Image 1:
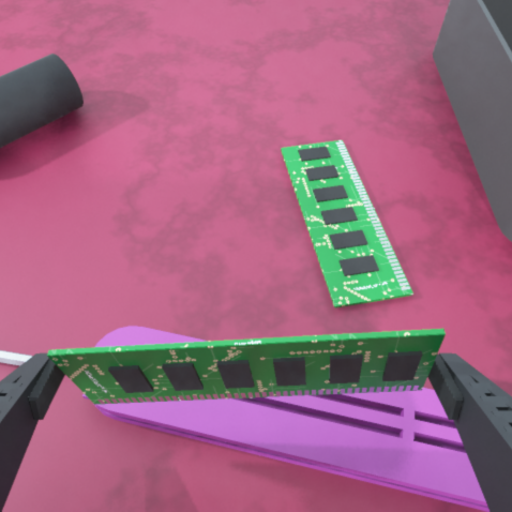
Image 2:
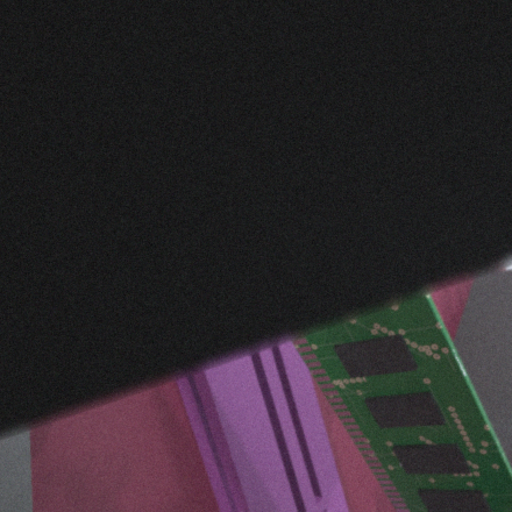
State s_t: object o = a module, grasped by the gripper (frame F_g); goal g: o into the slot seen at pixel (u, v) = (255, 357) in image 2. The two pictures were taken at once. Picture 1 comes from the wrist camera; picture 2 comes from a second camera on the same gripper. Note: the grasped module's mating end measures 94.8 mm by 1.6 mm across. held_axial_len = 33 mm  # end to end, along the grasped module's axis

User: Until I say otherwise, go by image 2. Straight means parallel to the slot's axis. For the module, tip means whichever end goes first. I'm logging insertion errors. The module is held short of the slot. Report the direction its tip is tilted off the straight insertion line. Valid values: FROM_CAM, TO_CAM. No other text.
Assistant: FROM_CAM

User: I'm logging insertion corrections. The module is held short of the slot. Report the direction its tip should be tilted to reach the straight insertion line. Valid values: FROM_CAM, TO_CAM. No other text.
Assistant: TO_CAM

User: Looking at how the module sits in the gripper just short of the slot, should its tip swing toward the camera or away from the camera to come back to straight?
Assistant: Its tip should swing 3° toward the camera.

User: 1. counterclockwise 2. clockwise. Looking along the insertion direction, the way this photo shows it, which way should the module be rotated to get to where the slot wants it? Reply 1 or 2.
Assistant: 2

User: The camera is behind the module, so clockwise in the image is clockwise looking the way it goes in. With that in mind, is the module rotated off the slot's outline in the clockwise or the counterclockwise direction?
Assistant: It's rotated off in the counterclockwise direction.

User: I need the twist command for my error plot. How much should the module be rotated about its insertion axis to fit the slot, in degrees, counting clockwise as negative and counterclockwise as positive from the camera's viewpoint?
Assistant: -13°

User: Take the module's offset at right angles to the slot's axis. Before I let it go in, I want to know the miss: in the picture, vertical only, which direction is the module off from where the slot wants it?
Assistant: Down

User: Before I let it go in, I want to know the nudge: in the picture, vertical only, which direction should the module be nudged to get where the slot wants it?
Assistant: Up

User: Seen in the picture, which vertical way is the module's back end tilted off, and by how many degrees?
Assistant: Up, 6°

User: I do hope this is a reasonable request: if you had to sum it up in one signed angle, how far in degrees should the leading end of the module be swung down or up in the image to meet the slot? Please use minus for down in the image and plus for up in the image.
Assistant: +6°

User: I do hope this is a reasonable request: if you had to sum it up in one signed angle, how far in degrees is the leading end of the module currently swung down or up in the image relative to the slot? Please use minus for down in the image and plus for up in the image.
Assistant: -6°

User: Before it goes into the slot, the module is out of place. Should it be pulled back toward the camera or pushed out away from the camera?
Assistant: Pushed out

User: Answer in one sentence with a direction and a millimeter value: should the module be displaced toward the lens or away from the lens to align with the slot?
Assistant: It should be displaced 5.7 mm away from the lens.

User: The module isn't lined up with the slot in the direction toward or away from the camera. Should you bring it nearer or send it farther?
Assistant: Farther
